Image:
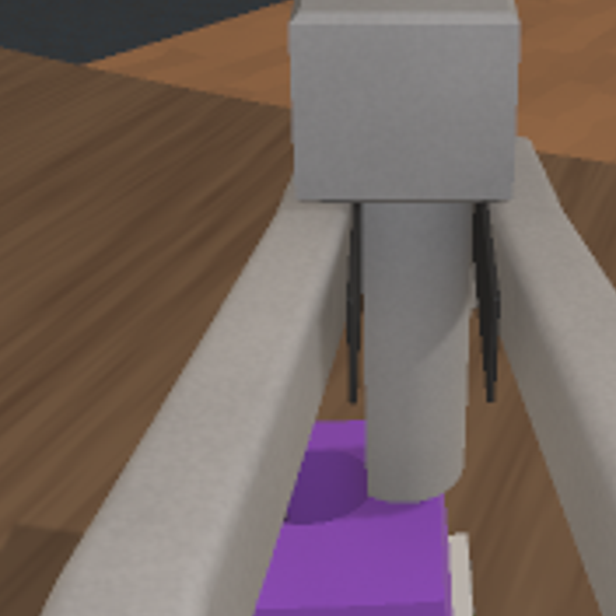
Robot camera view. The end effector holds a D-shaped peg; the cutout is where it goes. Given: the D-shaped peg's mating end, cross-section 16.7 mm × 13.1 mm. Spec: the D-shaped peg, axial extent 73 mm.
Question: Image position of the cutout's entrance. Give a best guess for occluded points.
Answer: (310, 485)
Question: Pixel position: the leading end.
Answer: (403, 466)
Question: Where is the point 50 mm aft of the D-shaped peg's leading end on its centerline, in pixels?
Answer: (403, 157)
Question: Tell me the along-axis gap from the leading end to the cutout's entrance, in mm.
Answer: 2.3 mm
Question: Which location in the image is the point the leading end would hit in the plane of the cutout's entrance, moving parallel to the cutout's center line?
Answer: (404, 478)
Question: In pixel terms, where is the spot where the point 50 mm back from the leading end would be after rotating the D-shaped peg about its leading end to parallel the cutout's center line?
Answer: (365, 137)
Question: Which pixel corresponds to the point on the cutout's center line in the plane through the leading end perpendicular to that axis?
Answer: (308, 473)
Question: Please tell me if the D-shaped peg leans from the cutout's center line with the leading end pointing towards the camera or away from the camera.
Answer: Away
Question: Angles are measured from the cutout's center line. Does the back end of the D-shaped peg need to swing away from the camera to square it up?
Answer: Yes
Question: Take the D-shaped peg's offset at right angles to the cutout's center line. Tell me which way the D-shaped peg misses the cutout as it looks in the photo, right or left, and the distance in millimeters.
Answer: Right, 13.0 millimeters
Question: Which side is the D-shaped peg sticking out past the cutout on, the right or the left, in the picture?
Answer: right
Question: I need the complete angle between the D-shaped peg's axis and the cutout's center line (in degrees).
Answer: 8.7 degrees
